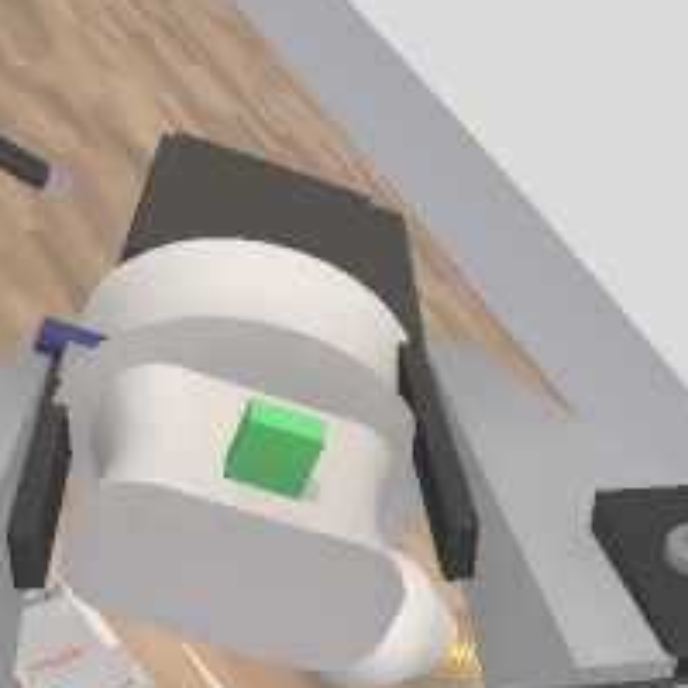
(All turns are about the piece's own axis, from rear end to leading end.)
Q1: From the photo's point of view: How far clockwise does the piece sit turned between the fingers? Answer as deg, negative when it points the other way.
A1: 20.1

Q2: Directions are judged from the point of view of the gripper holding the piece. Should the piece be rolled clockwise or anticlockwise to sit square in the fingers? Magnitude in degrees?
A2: anticlockwise, 20.1 degrees

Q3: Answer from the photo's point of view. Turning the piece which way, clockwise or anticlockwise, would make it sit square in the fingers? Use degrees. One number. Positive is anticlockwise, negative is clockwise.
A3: 20.1
